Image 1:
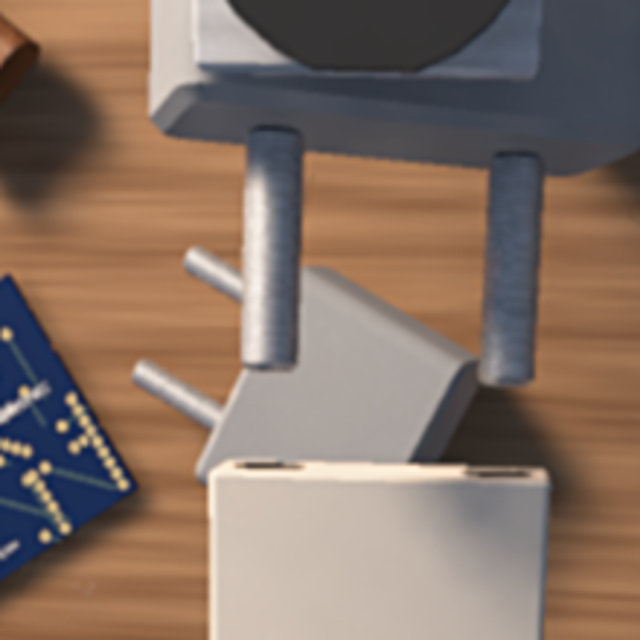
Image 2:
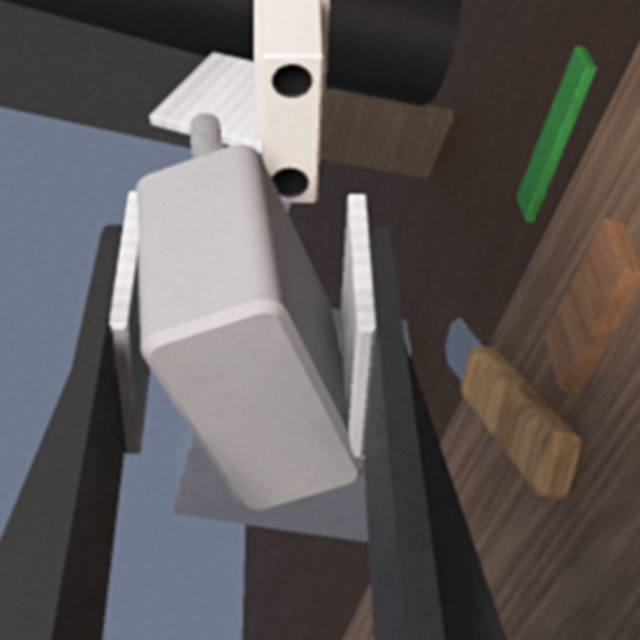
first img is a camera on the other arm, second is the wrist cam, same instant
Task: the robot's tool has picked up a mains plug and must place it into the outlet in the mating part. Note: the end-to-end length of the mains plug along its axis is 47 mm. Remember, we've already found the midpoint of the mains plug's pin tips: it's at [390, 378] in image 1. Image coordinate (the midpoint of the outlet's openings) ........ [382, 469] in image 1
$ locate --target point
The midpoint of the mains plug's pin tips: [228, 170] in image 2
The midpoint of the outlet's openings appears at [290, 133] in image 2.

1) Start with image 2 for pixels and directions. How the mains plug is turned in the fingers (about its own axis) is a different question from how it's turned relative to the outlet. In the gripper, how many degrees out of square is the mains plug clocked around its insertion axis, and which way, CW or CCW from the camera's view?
20° CCW
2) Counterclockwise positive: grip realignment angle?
-20°
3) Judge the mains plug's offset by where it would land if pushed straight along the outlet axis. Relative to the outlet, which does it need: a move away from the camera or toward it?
toward
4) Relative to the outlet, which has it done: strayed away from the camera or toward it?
away
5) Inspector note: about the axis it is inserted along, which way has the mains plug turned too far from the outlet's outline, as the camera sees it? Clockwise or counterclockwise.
counterclockwise
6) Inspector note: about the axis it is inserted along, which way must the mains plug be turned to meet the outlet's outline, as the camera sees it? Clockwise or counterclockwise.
clockwise
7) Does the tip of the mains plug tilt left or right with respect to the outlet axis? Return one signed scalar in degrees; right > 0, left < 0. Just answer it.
-7
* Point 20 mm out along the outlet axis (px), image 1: [387, 216]
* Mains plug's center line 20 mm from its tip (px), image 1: [400, 104]
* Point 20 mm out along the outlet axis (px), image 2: [291, 219]
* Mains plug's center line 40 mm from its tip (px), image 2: [255, 376]
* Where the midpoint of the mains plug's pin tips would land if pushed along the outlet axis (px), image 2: [230, 138]
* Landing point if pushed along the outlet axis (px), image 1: [388, 482]
